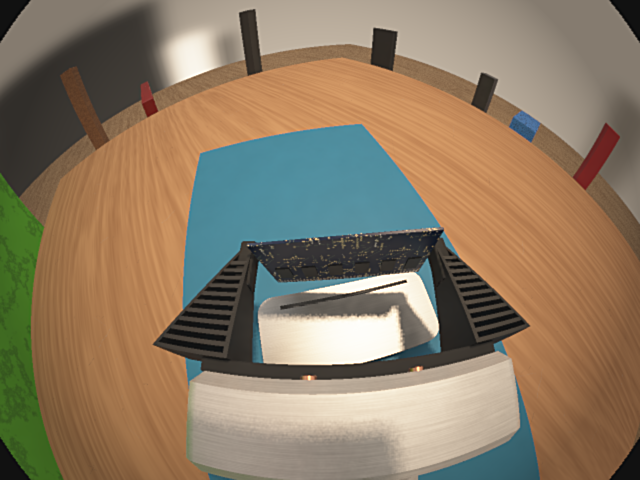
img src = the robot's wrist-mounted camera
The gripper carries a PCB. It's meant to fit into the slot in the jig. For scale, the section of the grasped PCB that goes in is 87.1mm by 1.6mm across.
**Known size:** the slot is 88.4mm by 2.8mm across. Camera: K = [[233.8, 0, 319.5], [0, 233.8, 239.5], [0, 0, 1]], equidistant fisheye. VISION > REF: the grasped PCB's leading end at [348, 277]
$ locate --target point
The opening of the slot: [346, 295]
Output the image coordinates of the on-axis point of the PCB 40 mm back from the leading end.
[346, 246]
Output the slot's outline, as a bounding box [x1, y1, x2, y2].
[281, 279, 406, 309]
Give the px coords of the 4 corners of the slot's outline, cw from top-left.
[281, 305], [405, 279], [406, 283], [282, 309]
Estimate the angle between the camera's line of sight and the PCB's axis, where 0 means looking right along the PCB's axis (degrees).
20 deg
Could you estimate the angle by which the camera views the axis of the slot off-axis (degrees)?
22 deg
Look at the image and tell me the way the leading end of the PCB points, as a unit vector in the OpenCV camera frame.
[0.13, 0.49, 0.86]
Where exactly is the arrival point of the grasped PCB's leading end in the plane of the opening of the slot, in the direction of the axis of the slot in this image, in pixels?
[345, 288]
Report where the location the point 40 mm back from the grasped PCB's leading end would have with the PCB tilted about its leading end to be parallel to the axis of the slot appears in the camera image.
[356, 238]
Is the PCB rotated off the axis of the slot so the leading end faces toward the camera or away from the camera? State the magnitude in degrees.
Away, 7 deg
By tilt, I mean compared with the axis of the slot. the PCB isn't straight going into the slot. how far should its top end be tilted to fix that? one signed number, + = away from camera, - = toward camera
+7°
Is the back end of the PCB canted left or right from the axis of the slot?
Left
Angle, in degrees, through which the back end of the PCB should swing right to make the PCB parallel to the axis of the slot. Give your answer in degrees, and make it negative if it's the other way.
5
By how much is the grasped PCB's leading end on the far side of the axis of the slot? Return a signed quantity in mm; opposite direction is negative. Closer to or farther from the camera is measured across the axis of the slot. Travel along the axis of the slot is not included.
4.7
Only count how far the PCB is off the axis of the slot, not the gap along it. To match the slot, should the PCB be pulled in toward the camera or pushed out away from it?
Pulled in
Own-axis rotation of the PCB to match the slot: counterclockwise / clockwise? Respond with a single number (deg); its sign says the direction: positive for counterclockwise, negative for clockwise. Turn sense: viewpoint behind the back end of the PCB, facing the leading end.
11
